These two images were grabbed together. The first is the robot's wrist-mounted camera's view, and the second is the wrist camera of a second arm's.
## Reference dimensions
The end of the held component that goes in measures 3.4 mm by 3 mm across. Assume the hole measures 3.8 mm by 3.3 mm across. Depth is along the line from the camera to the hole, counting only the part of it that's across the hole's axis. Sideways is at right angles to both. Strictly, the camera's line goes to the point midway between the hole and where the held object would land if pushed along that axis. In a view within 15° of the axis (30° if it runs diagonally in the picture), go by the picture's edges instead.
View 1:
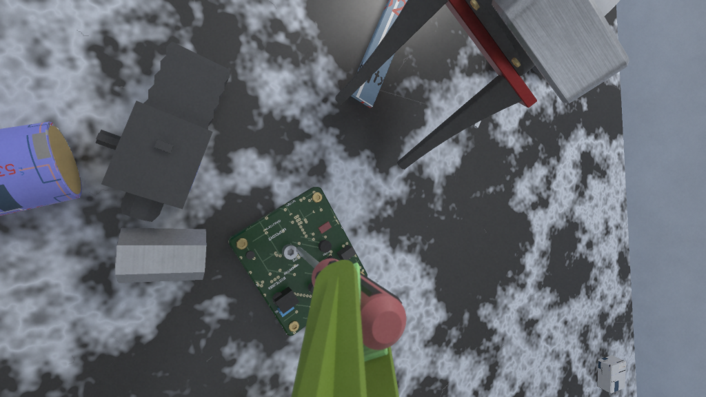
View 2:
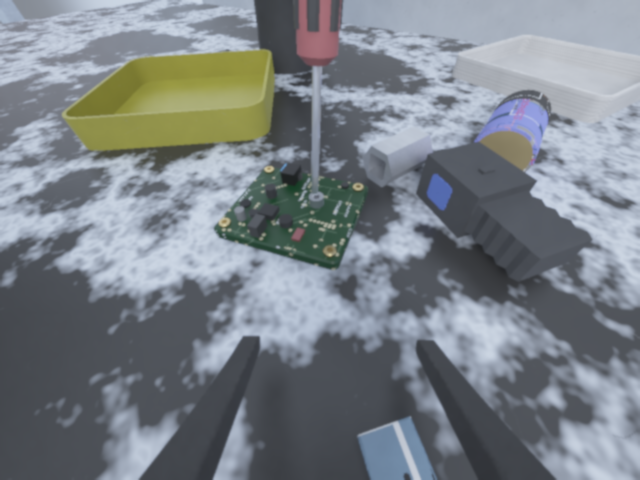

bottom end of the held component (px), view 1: [298, 249]
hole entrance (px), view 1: [291, 252]
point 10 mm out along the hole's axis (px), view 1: [296, 255]
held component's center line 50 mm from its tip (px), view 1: [323, 270]
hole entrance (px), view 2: [316, 196]
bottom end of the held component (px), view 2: [314, 192]
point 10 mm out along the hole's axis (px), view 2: [315, 181]
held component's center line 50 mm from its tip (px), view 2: [316, 83]
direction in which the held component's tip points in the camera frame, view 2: [-0.03, 0.70, 0.71]
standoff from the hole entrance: 5.5 mm
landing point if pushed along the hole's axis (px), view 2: [315, 200]
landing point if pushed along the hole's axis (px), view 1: [295, 247]

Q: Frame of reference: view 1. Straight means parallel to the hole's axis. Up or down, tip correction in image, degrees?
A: Down 3°

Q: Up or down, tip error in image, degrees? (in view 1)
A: Up 3°

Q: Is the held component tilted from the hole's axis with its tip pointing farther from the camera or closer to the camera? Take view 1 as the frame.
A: farther

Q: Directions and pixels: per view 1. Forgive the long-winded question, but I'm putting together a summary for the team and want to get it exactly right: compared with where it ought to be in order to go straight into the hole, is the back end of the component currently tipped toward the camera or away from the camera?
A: Toward

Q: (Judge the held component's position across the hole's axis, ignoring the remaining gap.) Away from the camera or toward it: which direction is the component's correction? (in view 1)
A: Toward the camera.

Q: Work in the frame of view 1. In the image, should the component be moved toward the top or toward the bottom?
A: Bottom

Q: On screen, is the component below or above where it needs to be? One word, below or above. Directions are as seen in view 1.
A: above

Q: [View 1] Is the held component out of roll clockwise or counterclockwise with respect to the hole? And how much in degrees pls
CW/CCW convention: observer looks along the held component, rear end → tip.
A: Hard to tell from this view: probably between 25 degrees clockwise and 13 degrees counterclockwise. A closer look or another angle would help.

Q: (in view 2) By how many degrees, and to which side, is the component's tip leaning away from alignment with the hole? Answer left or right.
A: 4 degrees, left

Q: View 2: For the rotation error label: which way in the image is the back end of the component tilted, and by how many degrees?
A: Right, 4°

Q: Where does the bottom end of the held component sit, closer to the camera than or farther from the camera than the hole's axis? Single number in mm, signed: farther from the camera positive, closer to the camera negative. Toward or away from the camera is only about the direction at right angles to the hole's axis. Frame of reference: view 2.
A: -3.6

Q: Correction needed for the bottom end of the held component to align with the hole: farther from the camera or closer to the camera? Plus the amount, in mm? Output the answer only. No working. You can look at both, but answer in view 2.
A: farther, 3.6 mm

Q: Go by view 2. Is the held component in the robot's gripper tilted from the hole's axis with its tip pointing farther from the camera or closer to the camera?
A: closer

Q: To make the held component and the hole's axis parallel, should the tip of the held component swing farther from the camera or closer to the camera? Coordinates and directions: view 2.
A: farther
